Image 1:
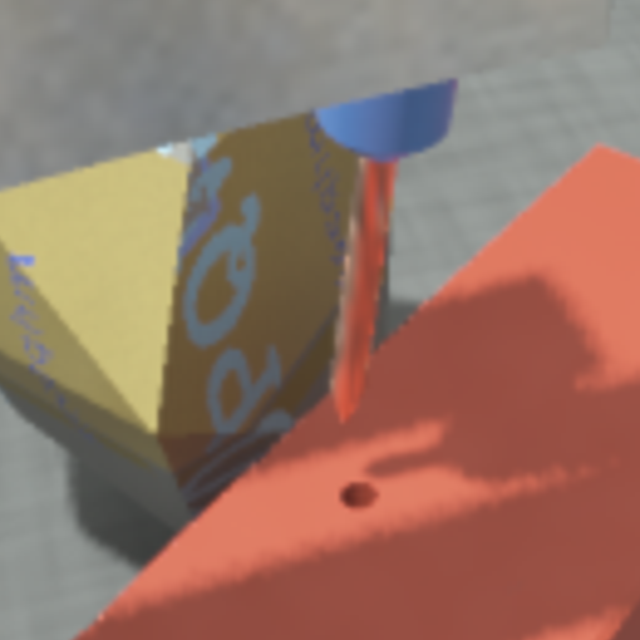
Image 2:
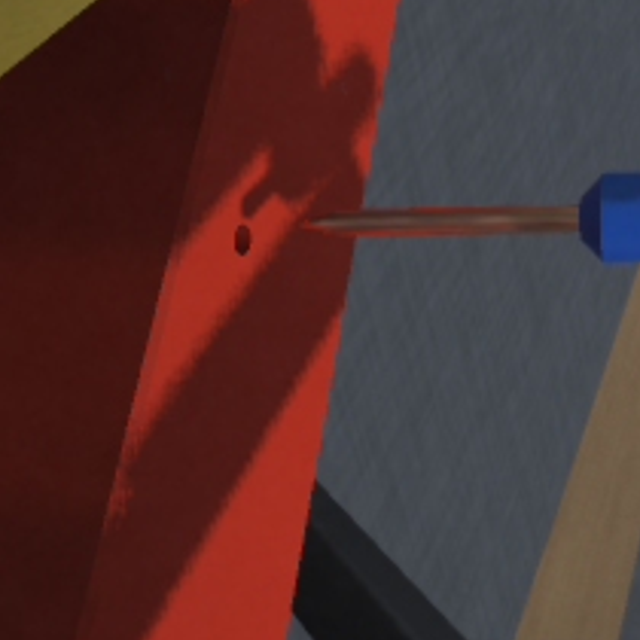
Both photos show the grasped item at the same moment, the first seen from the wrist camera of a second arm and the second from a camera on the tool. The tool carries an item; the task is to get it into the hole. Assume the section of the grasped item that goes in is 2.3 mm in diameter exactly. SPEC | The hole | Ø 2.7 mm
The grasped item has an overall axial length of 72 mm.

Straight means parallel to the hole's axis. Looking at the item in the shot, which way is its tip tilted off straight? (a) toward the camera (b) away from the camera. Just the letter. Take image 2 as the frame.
a
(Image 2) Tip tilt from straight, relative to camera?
8° toward the camera.
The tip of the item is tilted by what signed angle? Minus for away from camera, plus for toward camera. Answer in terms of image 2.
+8°
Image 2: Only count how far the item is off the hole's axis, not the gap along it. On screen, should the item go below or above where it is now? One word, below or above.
below
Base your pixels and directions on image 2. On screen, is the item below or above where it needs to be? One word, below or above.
above
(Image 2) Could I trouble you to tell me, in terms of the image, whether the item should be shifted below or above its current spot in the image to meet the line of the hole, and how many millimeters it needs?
Below, 1 mm
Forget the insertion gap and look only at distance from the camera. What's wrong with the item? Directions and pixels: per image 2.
Too close to the camera.
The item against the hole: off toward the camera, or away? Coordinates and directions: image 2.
toward the camera
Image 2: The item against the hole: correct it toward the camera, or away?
away
